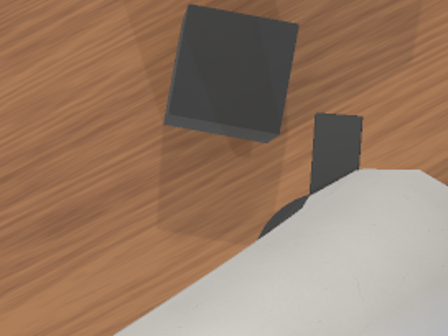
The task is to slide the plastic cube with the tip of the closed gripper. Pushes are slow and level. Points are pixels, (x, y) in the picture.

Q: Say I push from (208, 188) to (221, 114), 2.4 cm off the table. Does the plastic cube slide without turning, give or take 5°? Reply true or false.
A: true
